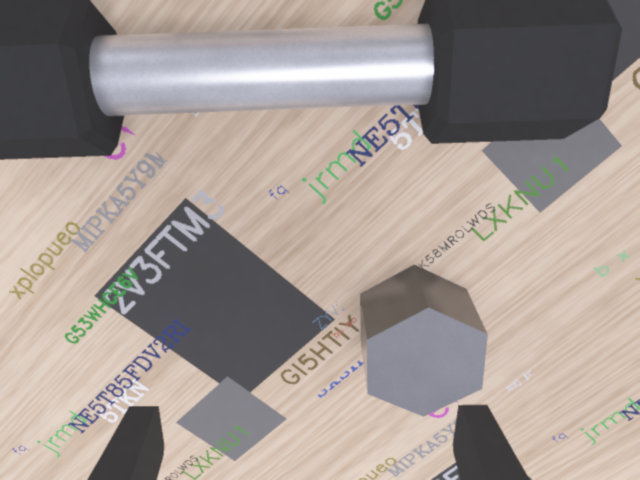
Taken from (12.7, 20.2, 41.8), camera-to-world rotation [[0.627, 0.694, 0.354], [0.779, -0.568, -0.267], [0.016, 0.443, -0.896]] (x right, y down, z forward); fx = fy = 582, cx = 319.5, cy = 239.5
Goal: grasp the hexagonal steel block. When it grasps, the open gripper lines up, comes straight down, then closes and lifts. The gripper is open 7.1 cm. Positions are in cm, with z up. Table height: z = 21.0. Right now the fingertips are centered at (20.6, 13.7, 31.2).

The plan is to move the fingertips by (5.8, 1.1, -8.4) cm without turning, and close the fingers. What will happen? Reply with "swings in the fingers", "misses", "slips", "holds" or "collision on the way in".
holds

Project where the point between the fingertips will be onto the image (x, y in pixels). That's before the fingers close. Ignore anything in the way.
(421, 344)

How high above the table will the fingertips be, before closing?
1.8 cm

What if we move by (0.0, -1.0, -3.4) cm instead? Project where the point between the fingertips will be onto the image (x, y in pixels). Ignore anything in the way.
(283, 360)

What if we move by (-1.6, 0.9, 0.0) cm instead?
(294, 367)

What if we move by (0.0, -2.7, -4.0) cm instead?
(242, 374)
